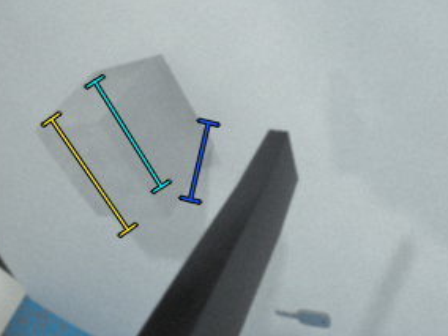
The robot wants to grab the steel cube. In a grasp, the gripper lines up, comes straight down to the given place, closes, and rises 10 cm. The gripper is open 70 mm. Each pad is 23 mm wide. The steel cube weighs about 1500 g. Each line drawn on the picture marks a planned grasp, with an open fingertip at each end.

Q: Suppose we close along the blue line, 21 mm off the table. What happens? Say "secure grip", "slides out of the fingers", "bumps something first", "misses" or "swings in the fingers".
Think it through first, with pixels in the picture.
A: Open fingertips: [190, 199] and [208, 122]
Way in: clear.
The fingers overlap it by 38 mm from their tips.
They meet a corner or a slope.
That's too steep for friction to hold.
Answer: slides out of the fingers
